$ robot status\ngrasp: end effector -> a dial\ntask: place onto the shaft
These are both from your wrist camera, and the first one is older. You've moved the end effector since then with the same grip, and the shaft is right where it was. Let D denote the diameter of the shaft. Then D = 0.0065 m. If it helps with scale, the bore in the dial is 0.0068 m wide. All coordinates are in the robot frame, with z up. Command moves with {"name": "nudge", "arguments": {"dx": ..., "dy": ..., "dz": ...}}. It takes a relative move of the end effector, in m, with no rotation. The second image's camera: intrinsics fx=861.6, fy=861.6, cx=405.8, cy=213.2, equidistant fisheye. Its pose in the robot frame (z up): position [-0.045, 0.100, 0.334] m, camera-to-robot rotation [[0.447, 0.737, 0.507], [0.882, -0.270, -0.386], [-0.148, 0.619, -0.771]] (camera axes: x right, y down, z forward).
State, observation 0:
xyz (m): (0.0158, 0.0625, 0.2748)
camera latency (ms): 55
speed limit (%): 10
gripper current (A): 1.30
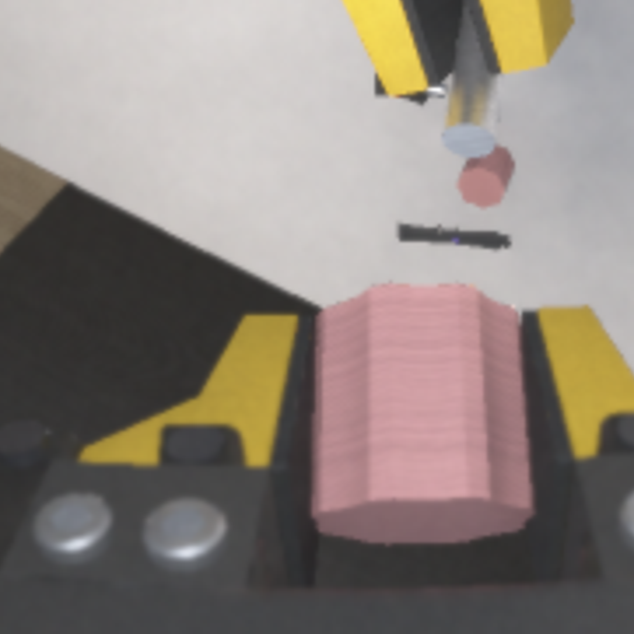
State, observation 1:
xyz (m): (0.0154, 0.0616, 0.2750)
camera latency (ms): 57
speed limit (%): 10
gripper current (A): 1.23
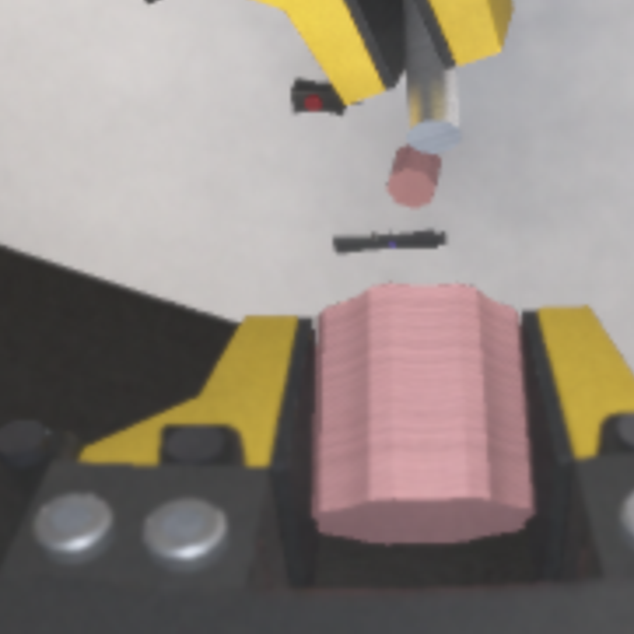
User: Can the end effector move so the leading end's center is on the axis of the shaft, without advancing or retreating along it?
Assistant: {"name": "nudge", "arguments": {"dx": -0.0009, "dy": 0.0034, "dz": 0.0003}}
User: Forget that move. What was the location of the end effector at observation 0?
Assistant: (0.0158, 0.0625, 0.2748)
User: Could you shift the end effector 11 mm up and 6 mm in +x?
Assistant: {"name": "nudge", "arguments": {"dx": 0.0060, "dy": 0.0000, "dz": 0.0110}}
